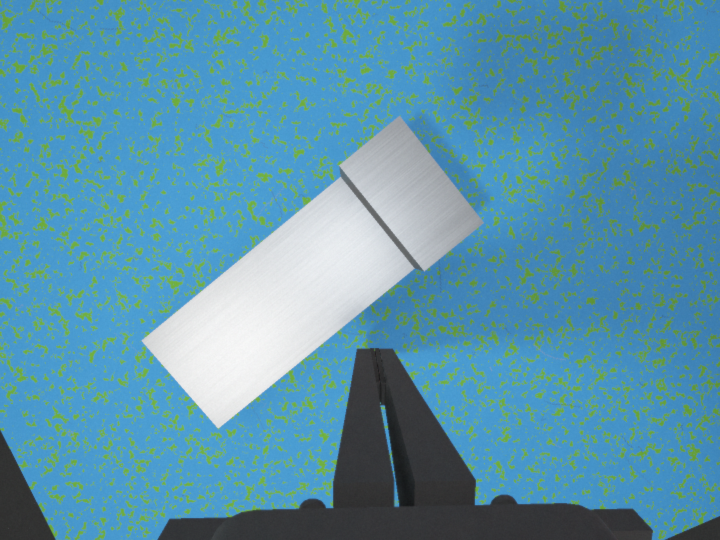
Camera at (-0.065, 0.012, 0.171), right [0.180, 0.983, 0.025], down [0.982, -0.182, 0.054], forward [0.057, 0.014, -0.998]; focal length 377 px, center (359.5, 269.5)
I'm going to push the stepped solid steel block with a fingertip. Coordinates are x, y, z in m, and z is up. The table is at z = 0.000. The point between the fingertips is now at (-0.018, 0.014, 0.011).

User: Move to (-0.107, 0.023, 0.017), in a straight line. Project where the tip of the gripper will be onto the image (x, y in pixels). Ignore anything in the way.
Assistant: (360, 142)

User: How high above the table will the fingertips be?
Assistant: 0.017 m

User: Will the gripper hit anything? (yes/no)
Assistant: yes
